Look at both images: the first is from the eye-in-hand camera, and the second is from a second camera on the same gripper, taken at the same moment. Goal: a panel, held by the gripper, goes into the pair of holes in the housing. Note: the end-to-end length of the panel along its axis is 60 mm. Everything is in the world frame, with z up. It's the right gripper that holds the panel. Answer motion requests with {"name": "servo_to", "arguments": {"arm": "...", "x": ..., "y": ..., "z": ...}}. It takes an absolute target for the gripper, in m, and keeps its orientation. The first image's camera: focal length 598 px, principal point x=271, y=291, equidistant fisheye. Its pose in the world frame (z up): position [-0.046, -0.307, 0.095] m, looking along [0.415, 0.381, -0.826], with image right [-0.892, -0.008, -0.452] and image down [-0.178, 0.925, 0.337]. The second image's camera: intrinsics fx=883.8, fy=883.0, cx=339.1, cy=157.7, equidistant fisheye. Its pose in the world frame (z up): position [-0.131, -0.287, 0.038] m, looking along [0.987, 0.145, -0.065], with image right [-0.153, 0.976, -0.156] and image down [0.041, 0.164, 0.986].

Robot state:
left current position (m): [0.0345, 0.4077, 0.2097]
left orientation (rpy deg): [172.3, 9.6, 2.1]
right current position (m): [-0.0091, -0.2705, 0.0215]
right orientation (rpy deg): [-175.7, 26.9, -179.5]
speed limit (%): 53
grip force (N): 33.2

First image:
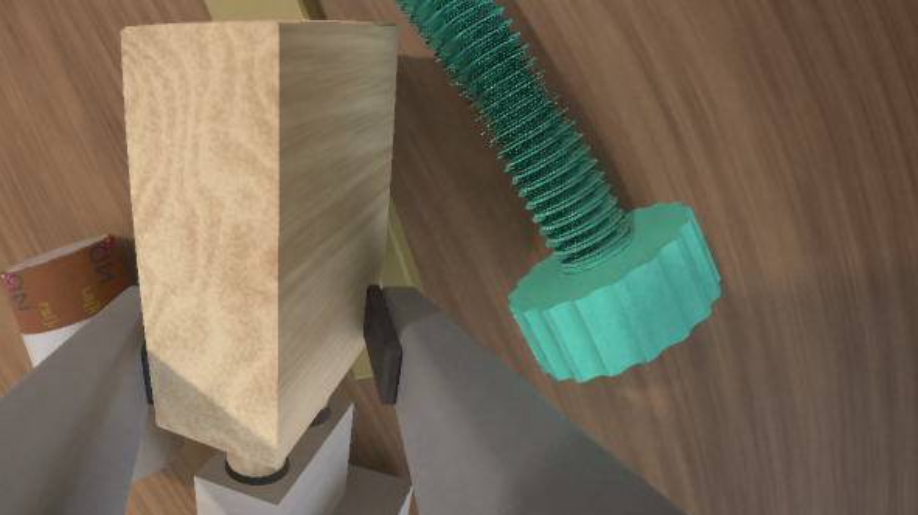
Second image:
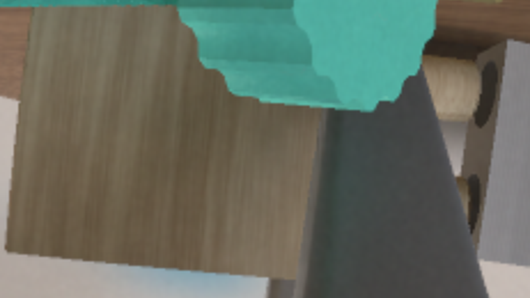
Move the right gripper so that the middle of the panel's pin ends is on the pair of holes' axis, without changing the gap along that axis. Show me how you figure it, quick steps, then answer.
Now at [-0.0091, -0.2705, 0.0215]
Move by [0.0000, 0.0000, -0.0001]
x: -0.0091 + 0.0000 = -0.0091
y: -0.2705 + 0.0000 = -0.2705
z: 0.0215 - 0.0001 = 0.0214
So: {"name": "servo_to", "arguments": {"arm": "right", "x": -0.0091, "y": -0.2705, "z": 0.0214}}
